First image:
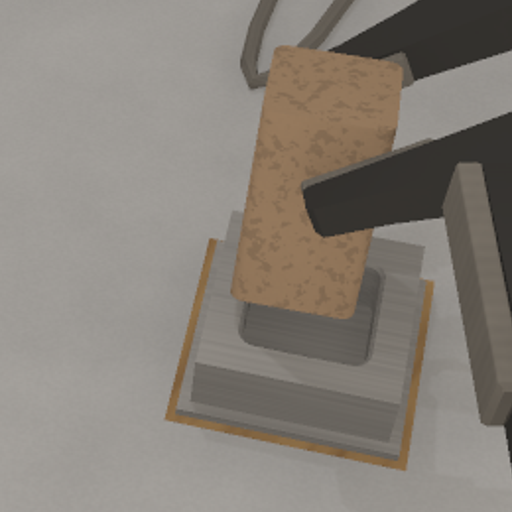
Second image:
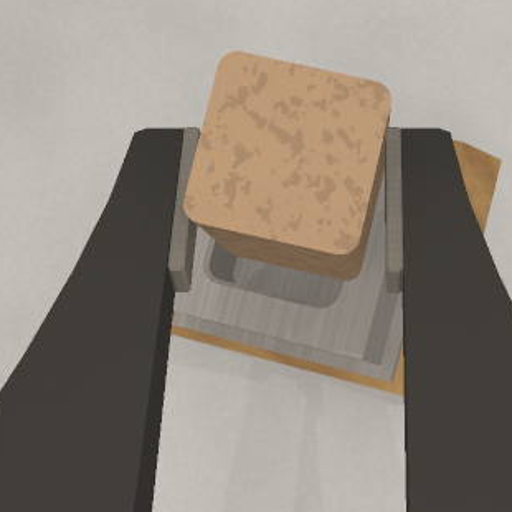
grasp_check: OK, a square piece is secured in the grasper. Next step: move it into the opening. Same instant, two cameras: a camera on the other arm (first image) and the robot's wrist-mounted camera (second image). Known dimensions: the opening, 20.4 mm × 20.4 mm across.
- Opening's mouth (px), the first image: x=312, y=303
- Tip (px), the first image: x=296, y=272
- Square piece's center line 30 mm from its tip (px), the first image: x=327, y=119
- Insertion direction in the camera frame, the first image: [0.03, 0.60, 0.80]
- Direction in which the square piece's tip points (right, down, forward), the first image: [-0.04, 0.77, 0.63]
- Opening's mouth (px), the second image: x=284, y=223
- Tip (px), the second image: x=305, y=200
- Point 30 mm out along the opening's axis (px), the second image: x=205, y=175
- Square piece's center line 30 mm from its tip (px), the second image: x=291, y=161
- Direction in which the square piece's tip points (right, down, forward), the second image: [0.02, 0.14, 0.99]
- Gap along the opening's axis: 0.3 cm
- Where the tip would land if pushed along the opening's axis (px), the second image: x=311, y=204
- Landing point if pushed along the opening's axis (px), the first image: x=294, y=283
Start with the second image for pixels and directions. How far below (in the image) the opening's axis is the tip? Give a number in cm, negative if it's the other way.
-0.3
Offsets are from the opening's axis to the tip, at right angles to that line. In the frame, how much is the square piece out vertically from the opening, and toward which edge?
3 mm, toward the top edge
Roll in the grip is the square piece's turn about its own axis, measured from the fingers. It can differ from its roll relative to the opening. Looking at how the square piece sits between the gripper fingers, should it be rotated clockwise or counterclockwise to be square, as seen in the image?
Counterclockwise
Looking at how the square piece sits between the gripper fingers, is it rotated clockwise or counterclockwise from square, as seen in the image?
Clockwise
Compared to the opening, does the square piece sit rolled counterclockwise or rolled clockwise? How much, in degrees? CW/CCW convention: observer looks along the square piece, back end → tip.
Counterclockwise, 2°
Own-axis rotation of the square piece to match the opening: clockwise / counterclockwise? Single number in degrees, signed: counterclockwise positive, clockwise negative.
-2
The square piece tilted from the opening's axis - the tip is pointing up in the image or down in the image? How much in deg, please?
Up, 4°
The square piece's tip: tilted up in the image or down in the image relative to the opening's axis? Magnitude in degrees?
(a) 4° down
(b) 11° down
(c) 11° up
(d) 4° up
d
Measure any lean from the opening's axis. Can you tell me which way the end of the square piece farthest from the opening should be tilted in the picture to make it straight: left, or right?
Left
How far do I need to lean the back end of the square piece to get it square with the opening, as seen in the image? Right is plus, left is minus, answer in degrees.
-14°
